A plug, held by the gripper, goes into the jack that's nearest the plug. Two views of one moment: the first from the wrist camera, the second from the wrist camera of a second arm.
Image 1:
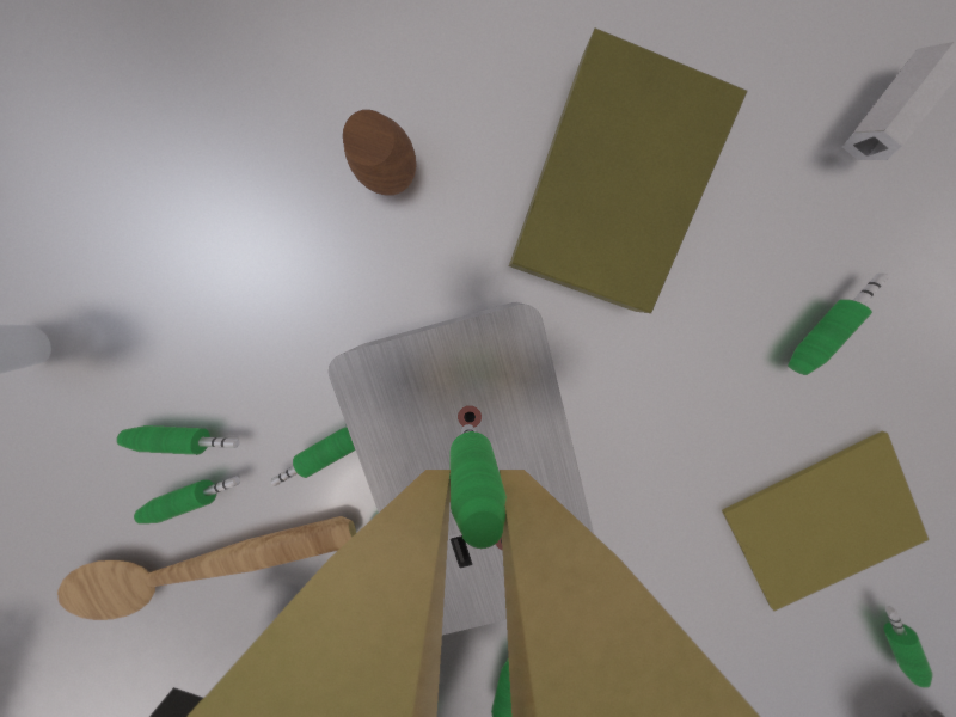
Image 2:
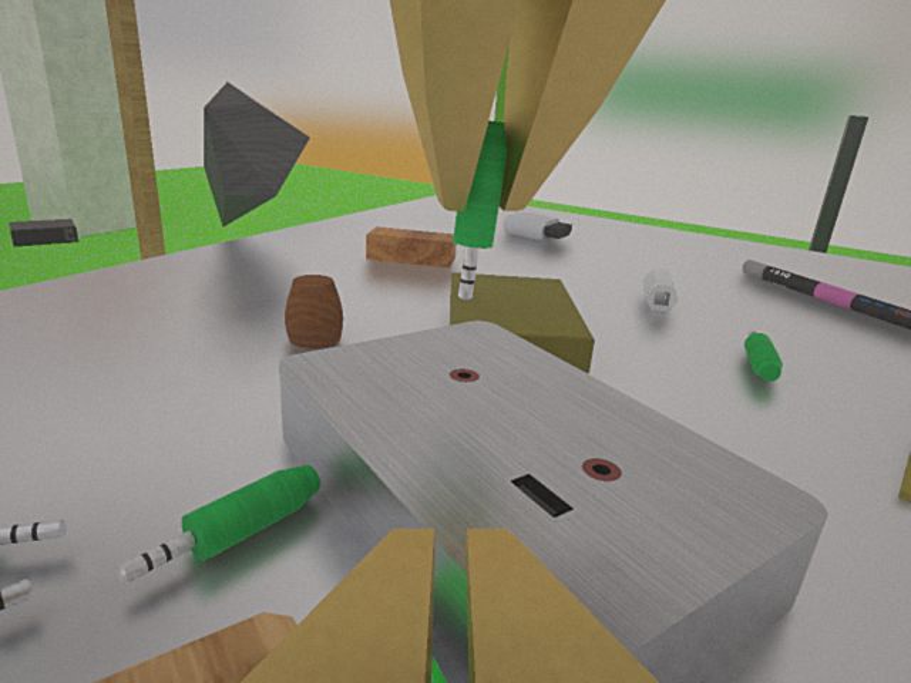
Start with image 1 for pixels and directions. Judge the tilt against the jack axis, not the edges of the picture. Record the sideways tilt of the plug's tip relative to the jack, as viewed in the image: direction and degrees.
Left, 4°

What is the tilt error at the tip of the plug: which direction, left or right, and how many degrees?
Left, 4°

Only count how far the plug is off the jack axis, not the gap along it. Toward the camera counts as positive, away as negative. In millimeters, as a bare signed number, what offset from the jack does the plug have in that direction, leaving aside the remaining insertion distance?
3.6

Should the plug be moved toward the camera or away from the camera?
away from the camera

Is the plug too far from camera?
No
